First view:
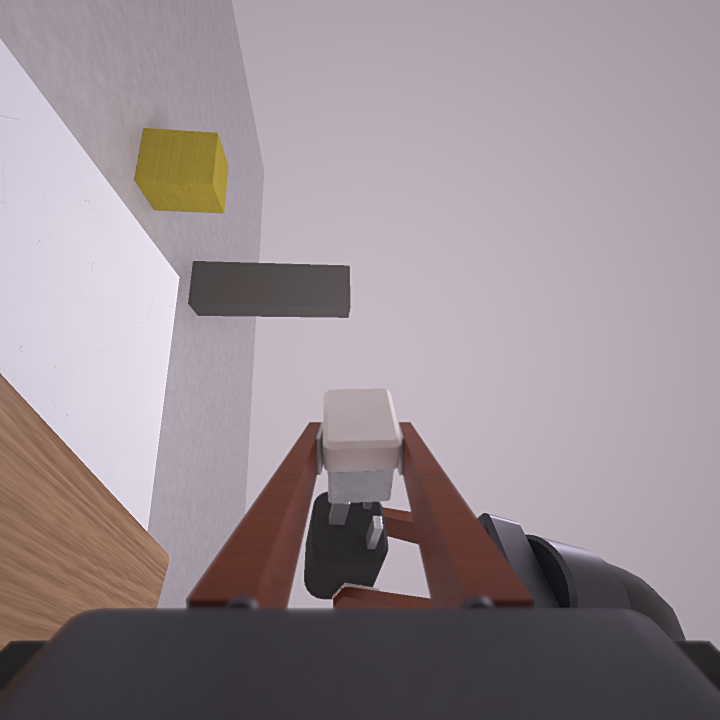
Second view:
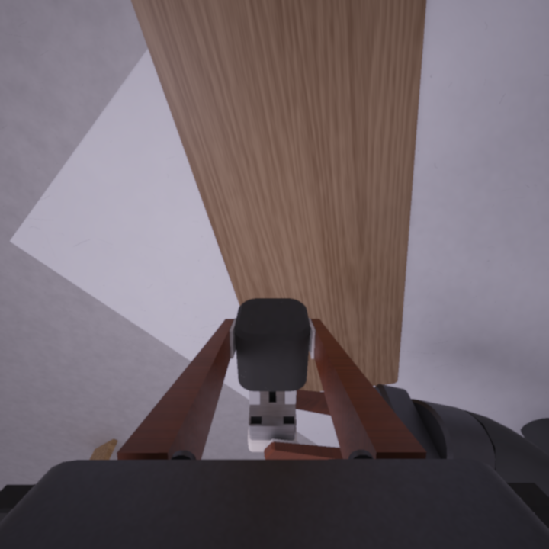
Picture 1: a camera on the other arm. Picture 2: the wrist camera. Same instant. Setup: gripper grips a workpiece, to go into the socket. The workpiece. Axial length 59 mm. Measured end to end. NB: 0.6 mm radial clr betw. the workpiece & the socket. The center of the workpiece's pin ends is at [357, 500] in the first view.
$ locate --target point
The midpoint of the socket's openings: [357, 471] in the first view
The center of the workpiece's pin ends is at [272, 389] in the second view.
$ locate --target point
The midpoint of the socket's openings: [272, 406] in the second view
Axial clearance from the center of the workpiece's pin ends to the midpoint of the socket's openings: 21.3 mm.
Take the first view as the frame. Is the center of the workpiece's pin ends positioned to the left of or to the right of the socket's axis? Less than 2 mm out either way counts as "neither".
neither
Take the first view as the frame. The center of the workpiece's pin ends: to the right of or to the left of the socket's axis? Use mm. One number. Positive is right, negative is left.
0.4
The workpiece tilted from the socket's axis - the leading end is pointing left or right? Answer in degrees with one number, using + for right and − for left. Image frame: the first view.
9.0
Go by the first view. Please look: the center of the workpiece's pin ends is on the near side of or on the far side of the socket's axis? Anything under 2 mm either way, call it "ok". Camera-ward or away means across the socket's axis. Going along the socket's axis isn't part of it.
ok
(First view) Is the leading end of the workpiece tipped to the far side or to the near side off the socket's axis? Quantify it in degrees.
far side, 0.8°
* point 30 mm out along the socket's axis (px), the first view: [355, 510]
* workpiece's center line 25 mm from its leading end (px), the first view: [348, 529]
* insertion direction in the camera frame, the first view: [0.03, -0.84, -0.55]
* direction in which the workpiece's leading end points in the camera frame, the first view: [0.19, -0.83, -0.53]
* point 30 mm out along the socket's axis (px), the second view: [272, 381]
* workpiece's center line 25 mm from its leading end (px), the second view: [272, 360]
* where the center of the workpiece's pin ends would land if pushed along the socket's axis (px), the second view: [272, 407]
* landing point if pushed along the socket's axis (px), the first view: [358, 471]
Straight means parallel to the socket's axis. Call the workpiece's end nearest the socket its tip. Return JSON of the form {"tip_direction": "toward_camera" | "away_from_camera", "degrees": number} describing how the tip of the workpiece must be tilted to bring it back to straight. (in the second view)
{"tip_direction": "away_from_camera", "degrees": 9.1}
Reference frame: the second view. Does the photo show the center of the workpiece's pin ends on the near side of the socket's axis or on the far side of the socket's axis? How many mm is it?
near side, 0.4 mm
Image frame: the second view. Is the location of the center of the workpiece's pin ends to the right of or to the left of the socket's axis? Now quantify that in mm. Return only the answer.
0.0 mm
